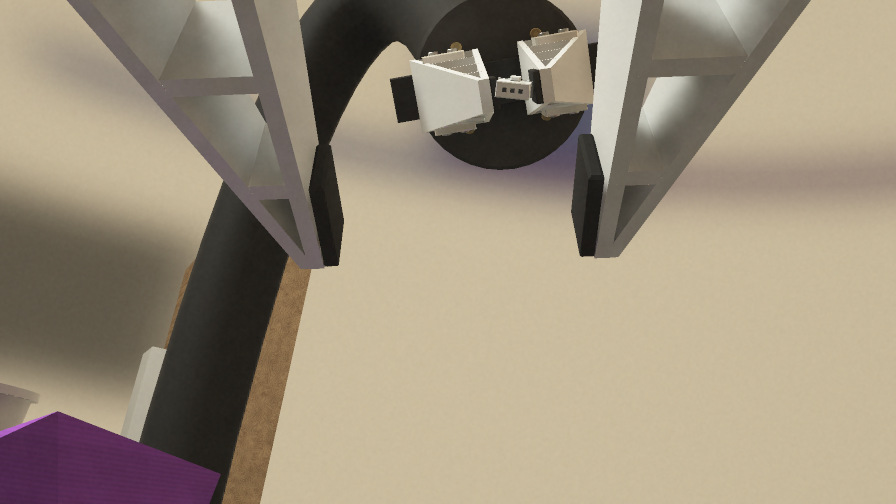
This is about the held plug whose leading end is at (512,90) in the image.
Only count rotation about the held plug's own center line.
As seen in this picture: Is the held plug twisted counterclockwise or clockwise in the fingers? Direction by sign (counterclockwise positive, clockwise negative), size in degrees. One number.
-15.4
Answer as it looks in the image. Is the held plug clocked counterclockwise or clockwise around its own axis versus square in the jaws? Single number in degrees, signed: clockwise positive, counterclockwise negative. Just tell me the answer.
15.4
